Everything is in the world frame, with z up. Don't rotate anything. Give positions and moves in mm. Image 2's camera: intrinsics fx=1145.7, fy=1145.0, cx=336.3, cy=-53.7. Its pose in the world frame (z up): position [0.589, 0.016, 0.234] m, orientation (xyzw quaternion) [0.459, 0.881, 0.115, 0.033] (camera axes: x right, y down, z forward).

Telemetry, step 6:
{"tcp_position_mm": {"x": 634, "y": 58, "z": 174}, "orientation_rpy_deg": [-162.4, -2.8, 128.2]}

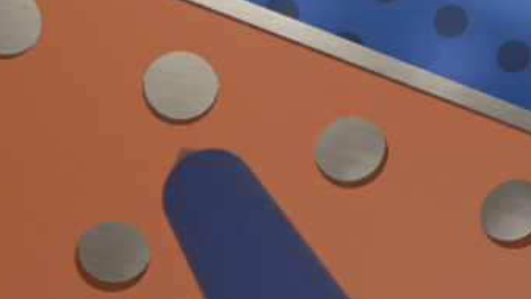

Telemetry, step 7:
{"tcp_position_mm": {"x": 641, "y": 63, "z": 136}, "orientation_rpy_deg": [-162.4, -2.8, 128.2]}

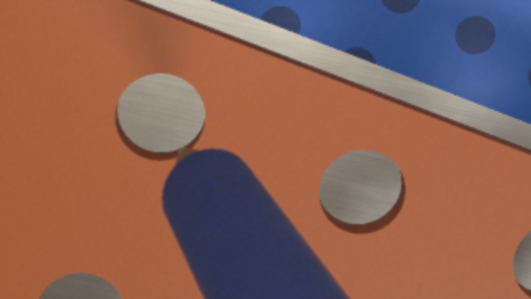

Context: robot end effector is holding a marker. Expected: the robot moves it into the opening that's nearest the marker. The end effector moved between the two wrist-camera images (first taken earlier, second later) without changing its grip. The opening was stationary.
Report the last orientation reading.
[-162.4, -2.8, 128.2]

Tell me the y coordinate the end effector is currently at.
63 mm
